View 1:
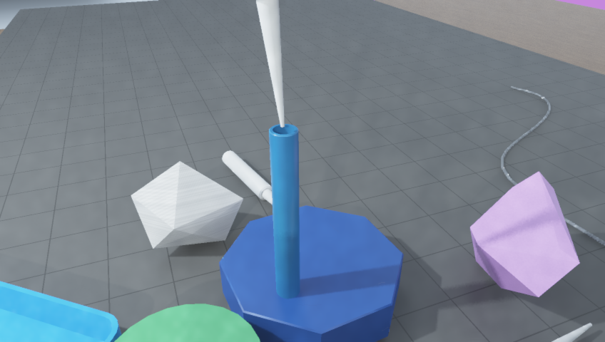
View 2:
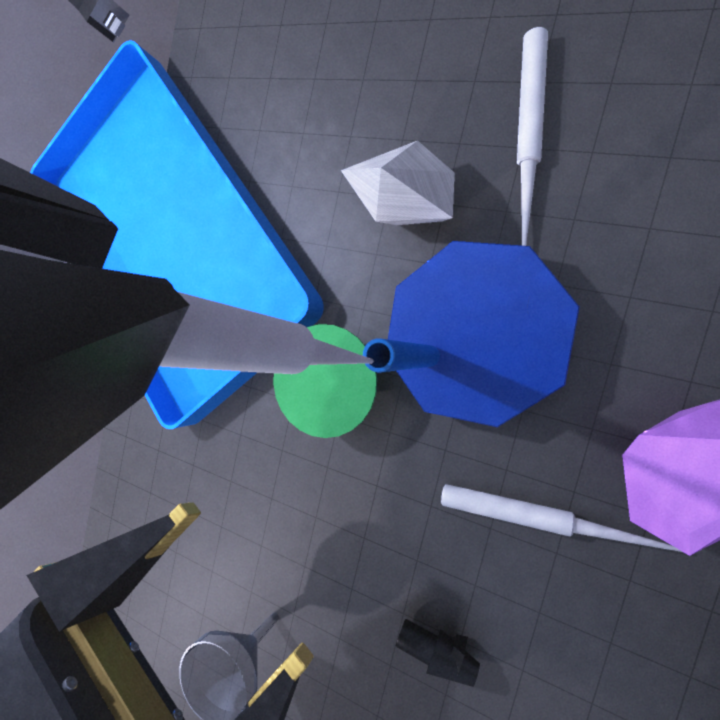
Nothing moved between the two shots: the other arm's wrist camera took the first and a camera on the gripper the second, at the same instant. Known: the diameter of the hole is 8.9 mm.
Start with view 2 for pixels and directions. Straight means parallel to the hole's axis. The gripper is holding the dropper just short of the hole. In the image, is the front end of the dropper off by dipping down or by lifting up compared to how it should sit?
down
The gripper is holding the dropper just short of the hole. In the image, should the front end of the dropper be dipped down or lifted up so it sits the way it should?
up
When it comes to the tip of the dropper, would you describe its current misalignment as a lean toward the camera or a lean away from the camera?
Toward
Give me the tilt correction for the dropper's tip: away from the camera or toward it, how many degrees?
Away from the camera, 3.2°
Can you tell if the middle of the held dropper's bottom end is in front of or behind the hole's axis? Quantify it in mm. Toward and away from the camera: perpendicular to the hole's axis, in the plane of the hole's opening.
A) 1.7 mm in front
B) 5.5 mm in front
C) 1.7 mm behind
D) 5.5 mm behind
C
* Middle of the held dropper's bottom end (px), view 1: (282, 126)
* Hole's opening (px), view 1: (283, 129)
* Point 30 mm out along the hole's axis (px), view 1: (281, 54)
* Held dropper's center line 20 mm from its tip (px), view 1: (276, 76)
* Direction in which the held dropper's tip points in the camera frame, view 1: [0.09, 0.87, 0.48]
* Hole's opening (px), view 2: (378, 355)
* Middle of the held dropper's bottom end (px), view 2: (371, 361)
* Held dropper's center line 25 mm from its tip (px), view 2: (338, 355)
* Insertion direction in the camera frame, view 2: [0.35, -0.01, 0.93]
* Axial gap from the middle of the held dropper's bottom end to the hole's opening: 2.6 mm
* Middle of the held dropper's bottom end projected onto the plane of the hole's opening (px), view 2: (373, 361)
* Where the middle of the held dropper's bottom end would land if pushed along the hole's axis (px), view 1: (282, 132)
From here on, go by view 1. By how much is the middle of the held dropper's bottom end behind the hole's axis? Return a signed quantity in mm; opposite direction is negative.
-2.6
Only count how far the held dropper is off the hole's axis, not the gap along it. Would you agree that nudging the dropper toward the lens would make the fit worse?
Yes
